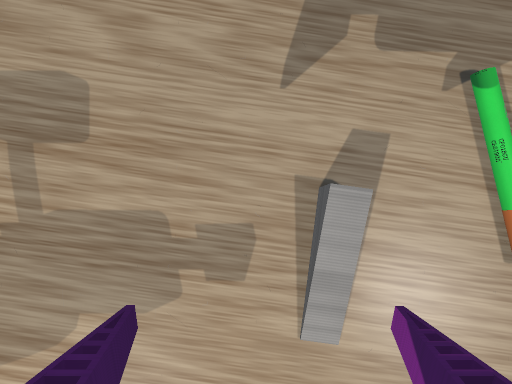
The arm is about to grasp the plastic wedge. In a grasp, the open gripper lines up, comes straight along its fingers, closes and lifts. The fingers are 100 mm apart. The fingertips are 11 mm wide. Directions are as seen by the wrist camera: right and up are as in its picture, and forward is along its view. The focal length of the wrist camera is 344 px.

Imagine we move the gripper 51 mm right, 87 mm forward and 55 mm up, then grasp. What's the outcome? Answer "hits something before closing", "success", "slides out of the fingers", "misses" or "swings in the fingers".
success
